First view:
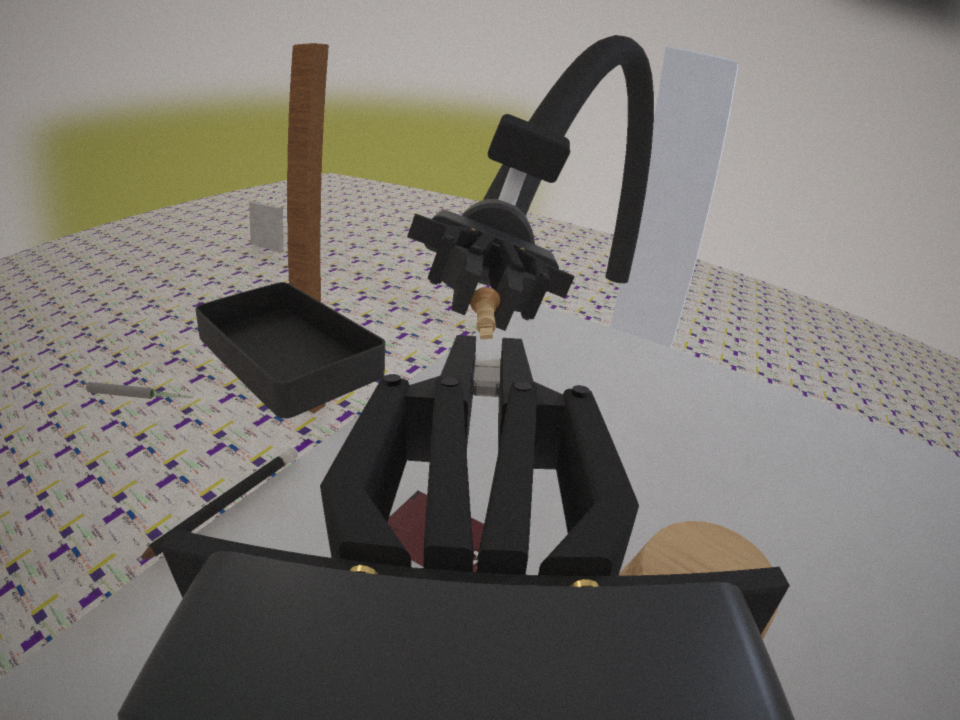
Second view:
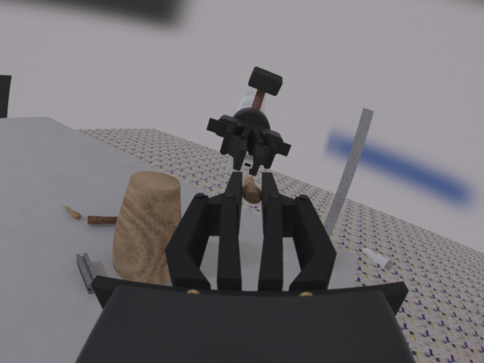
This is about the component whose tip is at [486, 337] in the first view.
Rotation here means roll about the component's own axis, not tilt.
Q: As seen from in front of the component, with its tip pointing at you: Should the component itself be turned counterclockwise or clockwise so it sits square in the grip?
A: clockwise
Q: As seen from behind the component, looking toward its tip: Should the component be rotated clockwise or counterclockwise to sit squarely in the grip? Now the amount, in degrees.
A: counterclockwise, 26°
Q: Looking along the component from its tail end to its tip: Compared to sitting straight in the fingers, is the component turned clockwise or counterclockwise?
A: clockwise
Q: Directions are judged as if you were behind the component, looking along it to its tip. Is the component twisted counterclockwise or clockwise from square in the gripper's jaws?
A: clockwise
